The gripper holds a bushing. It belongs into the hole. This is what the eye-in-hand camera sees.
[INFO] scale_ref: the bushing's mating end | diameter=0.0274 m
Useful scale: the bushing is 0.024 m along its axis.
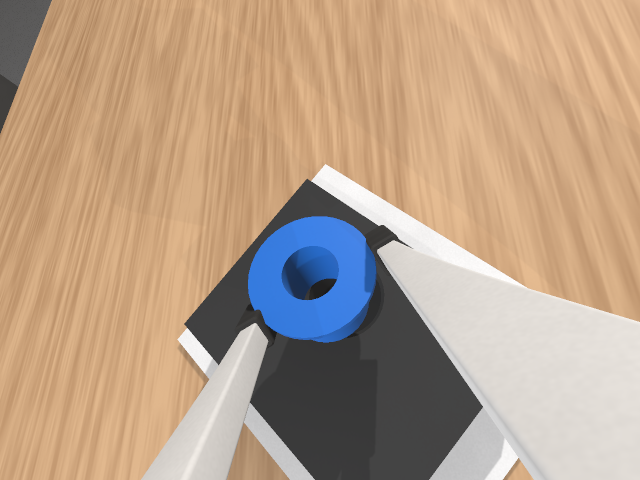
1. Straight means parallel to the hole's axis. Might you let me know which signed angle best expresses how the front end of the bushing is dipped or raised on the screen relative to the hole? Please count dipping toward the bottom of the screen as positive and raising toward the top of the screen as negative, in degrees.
+7°
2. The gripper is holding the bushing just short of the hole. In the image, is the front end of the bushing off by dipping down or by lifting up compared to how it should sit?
down
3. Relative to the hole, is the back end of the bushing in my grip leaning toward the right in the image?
Yes
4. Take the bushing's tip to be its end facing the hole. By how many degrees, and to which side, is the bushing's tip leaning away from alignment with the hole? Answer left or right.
5 degrees, left
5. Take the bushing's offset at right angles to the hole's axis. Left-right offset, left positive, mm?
1.8 mm
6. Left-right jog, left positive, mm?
-1.8 mm
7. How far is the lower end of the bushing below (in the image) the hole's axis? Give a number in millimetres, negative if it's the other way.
4.6
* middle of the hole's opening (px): (342, 295)
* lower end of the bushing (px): (328, 301)
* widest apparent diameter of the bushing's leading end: 82 px
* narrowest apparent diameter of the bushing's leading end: 75 px
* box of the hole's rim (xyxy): [307, 260, 380, 334]
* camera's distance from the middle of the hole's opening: 13.9 cm
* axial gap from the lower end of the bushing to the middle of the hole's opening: 13.0 mm
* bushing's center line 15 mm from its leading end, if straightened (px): (313, 290)
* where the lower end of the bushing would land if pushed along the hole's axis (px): (338, 308)
